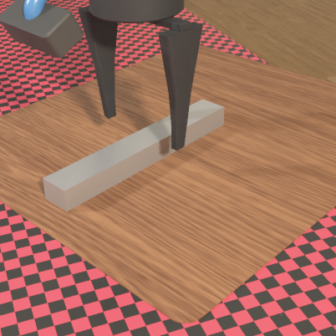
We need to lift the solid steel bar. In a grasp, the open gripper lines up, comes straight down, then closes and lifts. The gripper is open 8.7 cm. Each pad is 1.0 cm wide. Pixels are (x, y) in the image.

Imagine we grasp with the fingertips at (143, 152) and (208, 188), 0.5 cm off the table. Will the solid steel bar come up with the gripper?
No.
